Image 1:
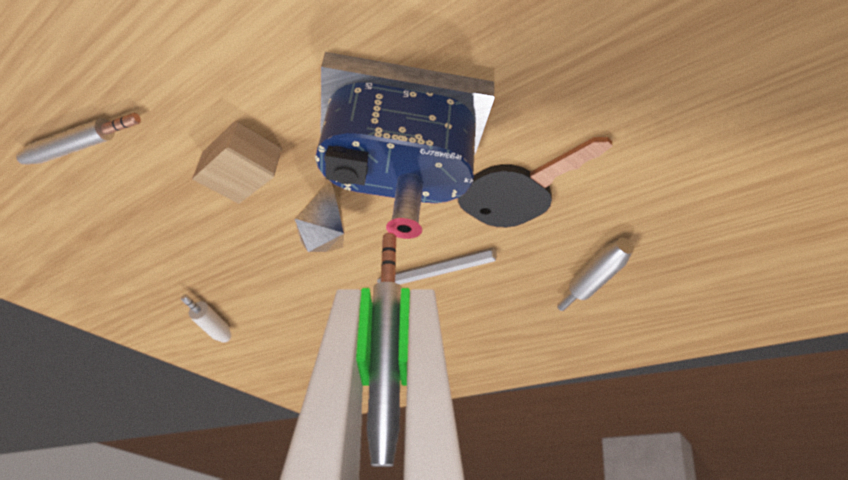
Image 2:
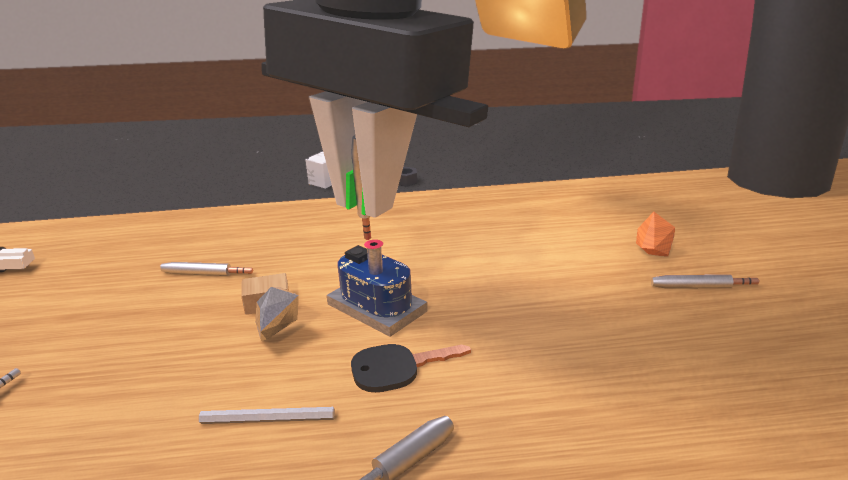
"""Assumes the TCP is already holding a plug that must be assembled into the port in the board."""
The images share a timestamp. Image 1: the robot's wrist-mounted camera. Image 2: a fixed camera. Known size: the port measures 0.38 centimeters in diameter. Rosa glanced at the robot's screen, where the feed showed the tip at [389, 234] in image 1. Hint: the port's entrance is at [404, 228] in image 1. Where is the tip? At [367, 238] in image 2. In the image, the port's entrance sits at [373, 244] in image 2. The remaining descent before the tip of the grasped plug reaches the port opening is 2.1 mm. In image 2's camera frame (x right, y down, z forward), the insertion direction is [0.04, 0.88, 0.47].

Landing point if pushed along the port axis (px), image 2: [368, 242]

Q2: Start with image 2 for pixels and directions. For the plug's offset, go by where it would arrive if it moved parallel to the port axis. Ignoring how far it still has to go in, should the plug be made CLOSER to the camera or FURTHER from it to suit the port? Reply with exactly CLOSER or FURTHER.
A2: CLOSER

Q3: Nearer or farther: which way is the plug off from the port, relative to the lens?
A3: Farther

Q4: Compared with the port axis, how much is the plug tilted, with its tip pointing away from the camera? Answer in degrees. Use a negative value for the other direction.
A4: 8

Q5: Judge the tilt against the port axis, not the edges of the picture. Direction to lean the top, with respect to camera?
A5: Away from the camera.

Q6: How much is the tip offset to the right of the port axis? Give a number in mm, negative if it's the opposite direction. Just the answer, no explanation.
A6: -2.6
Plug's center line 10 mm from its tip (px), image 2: [366, 221]
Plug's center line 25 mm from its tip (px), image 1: [386, 332]

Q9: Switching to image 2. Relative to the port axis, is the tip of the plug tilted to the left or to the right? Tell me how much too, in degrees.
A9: 0°
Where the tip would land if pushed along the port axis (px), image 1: [390, 227]
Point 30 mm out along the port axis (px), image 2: [368, 185]
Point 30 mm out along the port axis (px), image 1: [389, 340]

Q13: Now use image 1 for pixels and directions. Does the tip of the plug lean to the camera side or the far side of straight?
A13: It leans to the camera side, by 6°.

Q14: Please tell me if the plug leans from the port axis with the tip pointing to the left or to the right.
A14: Left

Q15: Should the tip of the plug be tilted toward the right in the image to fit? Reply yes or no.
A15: yes
